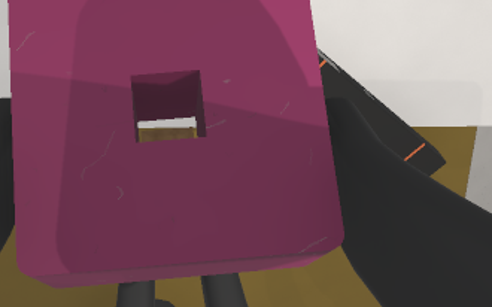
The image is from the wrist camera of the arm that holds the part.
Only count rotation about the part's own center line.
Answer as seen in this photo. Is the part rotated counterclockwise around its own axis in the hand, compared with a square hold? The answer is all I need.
Yes

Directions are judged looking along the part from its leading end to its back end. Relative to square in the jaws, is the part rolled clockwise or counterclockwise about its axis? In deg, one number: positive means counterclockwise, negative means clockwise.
-5

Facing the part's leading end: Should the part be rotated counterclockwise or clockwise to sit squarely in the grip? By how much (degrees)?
Counterclockwise, 5°

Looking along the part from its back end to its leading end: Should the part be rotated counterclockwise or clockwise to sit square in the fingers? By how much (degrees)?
Clockwise, 5°
